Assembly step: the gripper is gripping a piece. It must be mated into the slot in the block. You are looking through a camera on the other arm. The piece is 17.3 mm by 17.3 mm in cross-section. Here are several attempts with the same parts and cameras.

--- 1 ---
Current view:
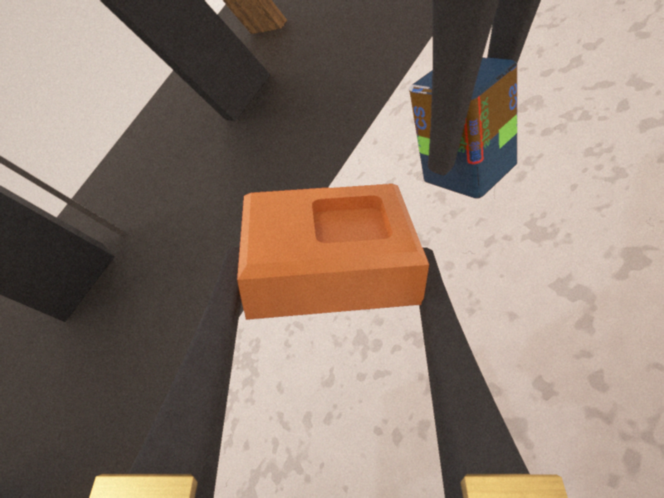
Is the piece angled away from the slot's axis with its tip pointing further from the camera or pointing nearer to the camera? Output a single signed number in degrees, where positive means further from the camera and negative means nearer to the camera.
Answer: 4
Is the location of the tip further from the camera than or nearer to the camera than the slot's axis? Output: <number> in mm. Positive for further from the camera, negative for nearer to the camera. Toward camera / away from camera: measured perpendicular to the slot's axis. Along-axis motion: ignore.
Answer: 11.2
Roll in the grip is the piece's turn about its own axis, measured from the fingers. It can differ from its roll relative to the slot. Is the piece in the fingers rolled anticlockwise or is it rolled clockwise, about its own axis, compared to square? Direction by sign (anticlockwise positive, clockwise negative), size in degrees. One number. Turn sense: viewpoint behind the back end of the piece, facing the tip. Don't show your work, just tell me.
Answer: -11
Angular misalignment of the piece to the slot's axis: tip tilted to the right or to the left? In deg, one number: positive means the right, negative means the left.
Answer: 14
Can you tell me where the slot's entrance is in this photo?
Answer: [350, 217]
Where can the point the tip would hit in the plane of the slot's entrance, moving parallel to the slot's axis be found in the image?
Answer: [463, 203]
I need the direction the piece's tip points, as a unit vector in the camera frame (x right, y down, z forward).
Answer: [0.26, 0.72, 0.64]
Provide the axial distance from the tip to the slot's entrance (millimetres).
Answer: 9.2

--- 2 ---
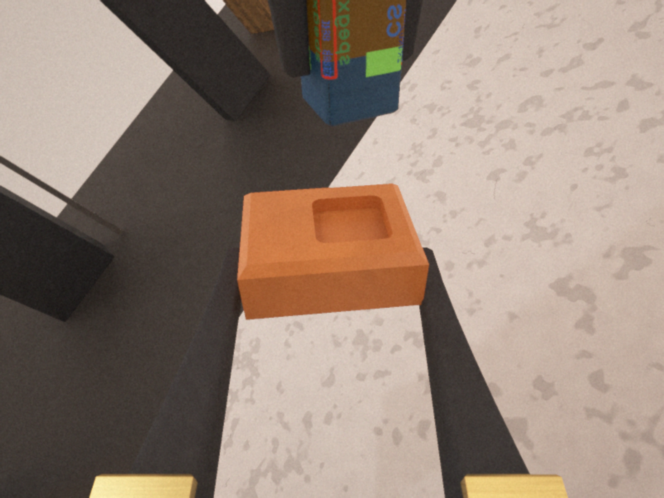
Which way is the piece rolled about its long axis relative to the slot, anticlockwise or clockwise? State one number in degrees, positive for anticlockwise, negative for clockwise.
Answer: 17
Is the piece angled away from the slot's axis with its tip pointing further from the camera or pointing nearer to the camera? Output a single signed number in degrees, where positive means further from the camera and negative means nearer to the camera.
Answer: 2
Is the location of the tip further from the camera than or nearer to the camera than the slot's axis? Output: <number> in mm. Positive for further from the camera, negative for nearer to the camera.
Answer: 5.6
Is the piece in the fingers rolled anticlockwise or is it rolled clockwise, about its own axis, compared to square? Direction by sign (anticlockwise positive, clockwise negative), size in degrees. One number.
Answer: 5
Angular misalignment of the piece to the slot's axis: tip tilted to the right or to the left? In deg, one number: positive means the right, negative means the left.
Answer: 1
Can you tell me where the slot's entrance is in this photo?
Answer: [350, 217]
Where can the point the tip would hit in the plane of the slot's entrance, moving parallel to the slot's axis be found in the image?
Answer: [348, 205]
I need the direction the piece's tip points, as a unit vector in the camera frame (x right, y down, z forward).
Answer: [0.03, 0.74, 0.67]
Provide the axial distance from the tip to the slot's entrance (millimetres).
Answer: 27.5

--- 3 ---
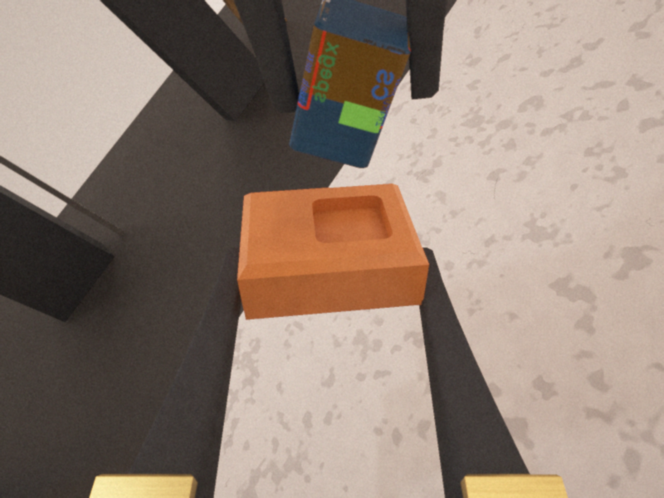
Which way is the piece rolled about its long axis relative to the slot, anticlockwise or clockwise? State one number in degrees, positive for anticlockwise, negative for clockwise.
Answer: -11
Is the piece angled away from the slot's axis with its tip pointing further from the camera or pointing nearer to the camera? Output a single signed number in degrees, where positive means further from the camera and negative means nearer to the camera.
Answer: 6
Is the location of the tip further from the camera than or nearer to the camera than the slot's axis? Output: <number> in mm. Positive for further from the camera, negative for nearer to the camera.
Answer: -1.6
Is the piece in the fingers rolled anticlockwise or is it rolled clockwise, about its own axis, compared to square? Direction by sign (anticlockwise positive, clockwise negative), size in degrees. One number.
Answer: 1
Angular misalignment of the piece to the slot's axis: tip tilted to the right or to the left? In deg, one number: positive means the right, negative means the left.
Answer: -15
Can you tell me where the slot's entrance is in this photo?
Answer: [350, 217]
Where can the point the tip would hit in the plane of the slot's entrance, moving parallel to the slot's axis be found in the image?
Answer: [333, 221]
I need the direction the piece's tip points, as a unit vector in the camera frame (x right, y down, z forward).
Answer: [-0.24, 0.67, 0.71]
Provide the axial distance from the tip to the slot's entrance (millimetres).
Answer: 22.7

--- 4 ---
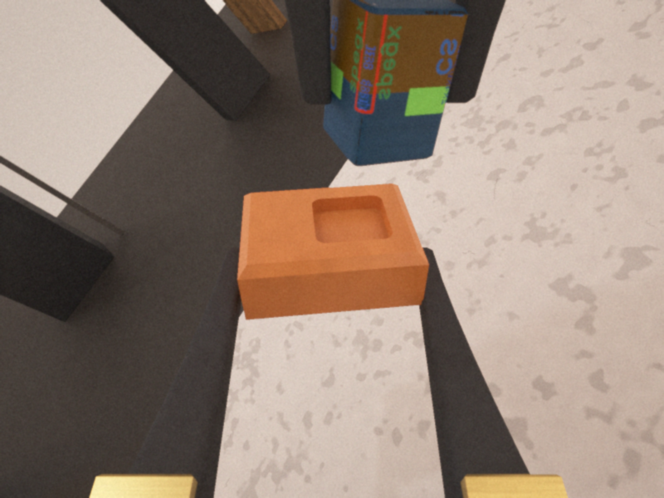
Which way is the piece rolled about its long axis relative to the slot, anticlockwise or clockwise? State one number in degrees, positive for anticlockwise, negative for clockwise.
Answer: 15
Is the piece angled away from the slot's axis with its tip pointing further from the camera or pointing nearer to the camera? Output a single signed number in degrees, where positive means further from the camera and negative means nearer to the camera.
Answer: -1
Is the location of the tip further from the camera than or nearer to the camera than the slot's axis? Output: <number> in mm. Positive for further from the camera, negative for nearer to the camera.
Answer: -11.4
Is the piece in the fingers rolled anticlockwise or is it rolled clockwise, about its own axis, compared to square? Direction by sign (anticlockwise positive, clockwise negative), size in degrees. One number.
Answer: 22
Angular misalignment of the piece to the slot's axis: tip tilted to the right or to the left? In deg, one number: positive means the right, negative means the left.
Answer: -6
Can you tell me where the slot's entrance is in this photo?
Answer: [350, 217]
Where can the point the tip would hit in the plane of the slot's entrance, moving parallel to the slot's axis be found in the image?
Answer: [370, 246]
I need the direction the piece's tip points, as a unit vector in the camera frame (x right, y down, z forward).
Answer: [-0.09, 0.77, 0.63]
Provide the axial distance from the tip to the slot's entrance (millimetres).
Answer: 26.9

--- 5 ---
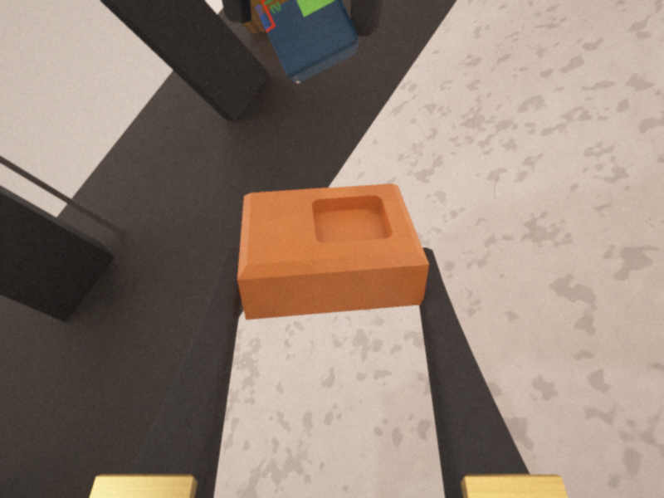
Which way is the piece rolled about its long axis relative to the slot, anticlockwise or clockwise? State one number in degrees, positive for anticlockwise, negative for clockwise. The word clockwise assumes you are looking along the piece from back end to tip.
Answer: -1
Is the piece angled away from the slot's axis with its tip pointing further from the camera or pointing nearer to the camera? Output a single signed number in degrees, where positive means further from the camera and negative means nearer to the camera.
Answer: -25
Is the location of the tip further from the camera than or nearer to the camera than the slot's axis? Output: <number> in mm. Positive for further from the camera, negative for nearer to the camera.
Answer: 13.9
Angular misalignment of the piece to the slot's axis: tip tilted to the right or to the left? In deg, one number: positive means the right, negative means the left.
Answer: 25
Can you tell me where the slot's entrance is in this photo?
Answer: [350, 217]
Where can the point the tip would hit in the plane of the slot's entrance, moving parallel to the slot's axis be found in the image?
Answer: [328, 188]
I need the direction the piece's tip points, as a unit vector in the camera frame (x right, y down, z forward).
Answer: [0.43, 0.87, 0.23]
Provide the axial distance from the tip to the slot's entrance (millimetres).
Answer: 33.6

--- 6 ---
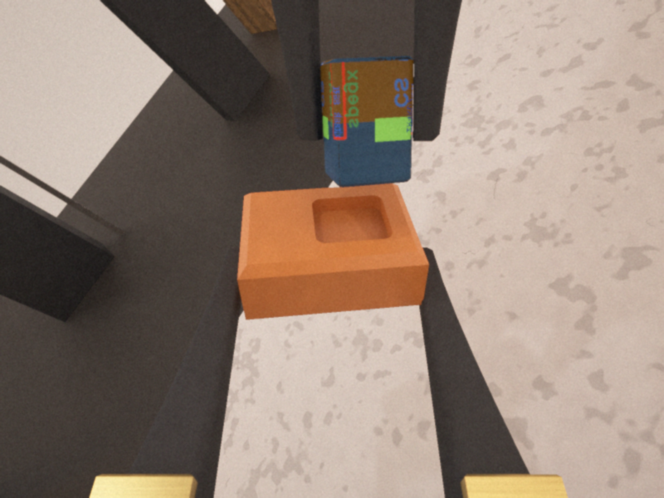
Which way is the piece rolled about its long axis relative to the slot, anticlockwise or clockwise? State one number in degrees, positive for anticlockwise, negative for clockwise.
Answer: 5
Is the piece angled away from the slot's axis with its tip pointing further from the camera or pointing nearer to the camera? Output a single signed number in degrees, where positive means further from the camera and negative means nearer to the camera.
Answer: -20
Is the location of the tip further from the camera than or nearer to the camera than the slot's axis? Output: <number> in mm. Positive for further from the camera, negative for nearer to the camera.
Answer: -0.5
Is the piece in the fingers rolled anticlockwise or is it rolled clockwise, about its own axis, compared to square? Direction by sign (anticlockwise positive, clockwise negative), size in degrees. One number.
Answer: 32
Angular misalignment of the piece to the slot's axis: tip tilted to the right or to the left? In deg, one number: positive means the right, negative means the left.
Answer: 3
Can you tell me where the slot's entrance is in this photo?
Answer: [350, 217]
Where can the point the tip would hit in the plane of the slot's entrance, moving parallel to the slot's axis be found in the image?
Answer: [364, 219]
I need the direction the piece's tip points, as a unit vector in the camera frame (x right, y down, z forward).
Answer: [0.04, 0.94, 0.35]
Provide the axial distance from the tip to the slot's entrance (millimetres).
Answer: 12.2

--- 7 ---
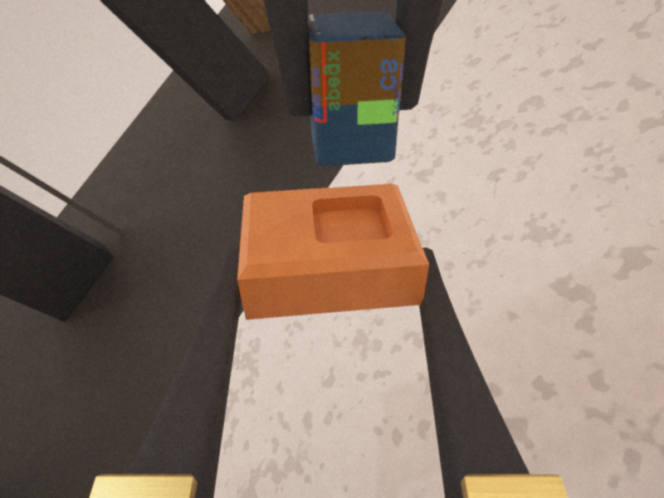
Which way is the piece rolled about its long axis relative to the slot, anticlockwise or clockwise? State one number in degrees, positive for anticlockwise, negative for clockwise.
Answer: 0
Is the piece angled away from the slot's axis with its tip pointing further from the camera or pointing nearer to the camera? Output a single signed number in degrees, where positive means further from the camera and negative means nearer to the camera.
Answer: 0
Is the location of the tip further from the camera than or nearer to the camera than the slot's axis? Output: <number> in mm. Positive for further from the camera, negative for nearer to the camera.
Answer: 0.0
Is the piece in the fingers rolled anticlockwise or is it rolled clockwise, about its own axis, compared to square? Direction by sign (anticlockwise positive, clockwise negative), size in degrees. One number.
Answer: 0
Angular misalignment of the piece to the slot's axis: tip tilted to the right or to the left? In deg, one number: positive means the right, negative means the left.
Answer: 0
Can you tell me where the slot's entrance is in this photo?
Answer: [350, 217]
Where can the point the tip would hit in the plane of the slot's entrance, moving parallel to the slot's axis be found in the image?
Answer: [350, 217]
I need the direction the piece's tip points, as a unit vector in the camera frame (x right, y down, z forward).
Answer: [0.02, 0.76, 0.65]
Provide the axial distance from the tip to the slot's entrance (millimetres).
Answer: 20.0

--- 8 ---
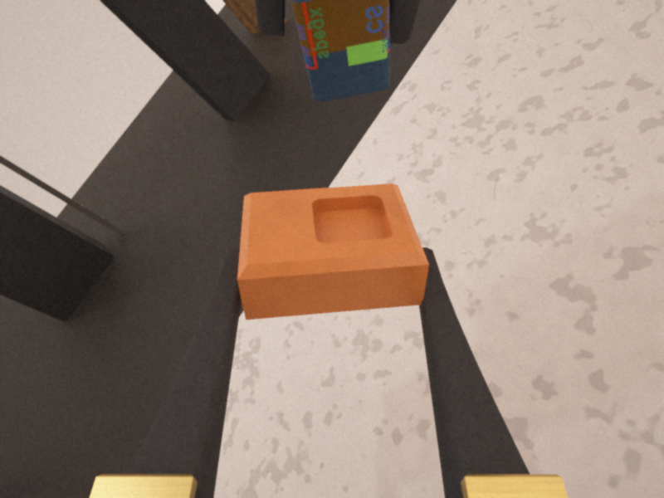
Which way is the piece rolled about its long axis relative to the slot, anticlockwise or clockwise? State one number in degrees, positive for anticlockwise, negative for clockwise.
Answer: 0
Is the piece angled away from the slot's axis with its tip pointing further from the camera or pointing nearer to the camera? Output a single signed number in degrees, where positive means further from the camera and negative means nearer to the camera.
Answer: 26
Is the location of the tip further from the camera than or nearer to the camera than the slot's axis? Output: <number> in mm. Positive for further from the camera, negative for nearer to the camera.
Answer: 12.1
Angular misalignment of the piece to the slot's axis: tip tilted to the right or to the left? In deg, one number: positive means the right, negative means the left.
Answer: 6
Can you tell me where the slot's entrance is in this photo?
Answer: [350, 217]
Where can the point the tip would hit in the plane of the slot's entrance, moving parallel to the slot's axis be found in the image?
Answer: [346, 191]
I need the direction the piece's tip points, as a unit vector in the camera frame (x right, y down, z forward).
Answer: [0.12, 0.40, 0.91]
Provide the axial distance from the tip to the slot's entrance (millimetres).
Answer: 33.1
